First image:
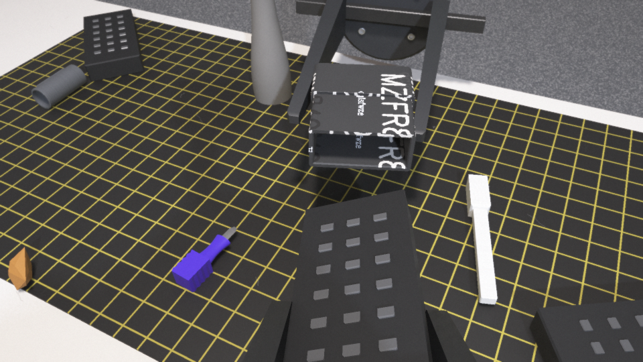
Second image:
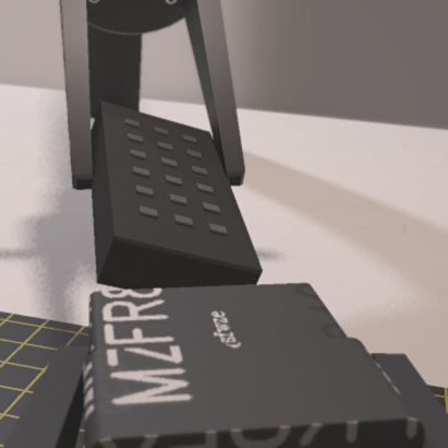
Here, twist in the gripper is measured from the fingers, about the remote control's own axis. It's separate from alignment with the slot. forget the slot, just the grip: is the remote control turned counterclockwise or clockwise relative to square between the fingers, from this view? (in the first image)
counterclockwise
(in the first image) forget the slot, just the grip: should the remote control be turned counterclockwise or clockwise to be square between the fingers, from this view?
clockwise
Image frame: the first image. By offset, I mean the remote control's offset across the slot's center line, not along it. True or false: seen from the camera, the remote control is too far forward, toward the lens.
False
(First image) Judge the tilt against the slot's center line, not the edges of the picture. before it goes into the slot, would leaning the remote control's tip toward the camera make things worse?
no
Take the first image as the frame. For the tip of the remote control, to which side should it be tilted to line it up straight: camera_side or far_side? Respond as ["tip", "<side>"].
["tip", "camera_side"]
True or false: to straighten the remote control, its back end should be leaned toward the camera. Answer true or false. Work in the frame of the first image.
false
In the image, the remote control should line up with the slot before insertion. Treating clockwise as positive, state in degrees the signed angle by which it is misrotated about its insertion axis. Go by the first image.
-17.4°
